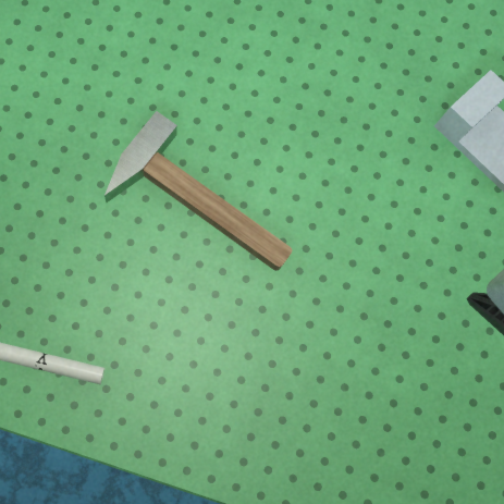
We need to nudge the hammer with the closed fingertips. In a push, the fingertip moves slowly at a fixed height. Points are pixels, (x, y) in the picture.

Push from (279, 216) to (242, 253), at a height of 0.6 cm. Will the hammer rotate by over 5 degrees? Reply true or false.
true
